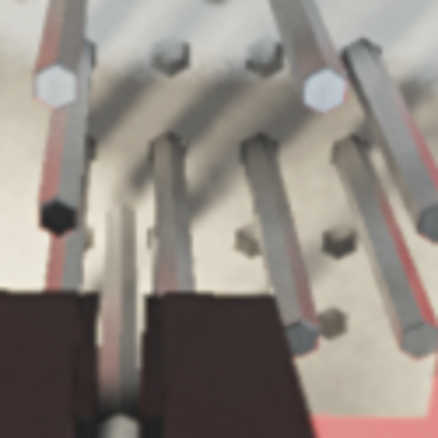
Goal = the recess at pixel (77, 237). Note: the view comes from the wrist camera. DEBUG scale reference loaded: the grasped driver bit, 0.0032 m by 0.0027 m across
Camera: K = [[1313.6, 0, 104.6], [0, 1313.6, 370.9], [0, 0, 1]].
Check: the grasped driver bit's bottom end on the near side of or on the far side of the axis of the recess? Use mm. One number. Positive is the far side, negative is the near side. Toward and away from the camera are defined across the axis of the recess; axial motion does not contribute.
-3.5
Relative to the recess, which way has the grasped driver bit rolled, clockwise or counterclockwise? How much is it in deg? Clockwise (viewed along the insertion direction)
0°
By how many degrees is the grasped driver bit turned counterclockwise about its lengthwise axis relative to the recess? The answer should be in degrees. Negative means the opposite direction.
0
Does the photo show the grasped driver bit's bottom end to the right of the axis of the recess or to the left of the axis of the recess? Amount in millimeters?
right, 3.9 mm
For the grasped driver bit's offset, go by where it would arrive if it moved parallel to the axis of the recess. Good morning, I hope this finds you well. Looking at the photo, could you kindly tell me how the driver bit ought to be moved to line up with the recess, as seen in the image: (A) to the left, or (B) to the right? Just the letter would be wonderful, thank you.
A
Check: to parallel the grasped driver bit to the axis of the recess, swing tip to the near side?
yes
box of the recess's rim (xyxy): [58, 219, 95, 255]
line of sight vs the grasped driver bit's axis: 21°
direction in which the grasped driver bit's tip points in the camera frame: [0.01, -0.47, 0.88]
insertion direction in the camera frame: [0.02, -0.52, 0.86]
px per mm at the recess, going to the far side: 9.7
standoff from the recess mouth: 2.9 mm
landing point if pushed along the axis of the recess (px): (121, 205)
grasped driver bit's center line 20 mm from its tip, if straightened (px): (118, 326)
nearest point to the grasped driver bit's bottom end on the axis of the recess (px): (76, 251)
